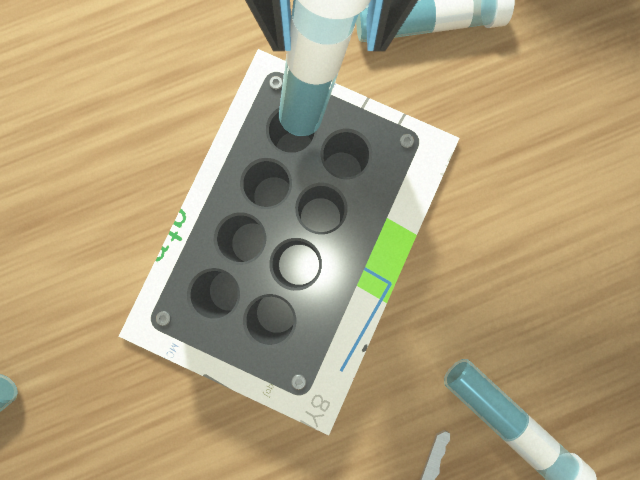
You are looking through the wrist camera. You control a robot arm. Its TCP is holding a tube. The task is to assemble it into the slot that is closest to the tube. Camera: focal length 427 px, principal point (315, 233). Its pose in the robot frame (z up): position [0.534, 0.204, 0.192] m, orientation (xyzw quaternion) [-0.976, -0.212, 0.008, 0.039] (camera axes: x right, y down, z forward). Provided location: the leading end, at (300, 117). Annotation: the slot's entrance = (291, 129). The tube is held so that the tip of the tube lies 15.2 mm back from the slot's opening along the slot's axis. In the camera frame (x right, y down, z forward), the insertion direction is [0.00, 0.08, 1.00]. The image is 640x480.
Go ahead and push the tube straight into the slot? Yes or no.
No. Tilt the tube's upper end 9.3 degrees to the left and 6.2 degrees nearer to the camera, pivoting on its leading end. Move the tube 4.1 mm to the left. Then guide it straight in.

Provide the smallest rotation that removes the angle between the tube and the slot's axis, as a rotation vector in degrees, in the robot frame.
[10, -5, 0]

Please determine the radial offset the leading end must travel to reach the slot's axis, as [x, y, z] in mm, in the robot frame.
[-3.9, -1.5, 0.0]

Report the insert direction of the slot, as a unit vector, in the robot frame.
[0.00, 0.00, -1.00]

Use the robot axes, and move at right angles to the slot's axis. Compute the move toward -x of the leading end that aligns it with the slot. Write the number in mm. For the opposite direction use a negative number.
3.9

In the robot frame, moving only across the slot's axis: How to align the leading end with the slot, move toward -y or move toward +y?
-y

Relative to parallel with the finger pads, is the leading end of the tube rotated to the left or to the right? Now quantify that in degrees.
left, 8.4 degrees

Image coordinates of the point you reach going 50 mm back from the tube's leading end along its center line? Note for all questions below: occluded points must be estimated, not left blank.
(320, 29)

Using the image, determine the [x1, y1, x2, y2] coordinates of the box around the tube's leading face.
[280, 99, 319, 135]

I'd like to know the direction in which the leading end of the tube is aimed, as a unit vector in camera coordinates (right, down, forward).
[-0.15, 0.21, 0.97]

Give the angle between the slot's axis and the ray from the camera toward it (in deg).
18.6 degrees

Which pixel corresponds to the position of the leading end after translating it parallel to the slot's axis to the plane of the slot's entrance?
(301, 129)

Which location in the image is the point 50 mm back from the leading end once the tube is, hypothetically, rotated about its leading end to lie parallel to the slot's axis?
(293, 50)

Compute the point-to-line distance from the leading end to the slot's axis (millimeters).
4.2 mm
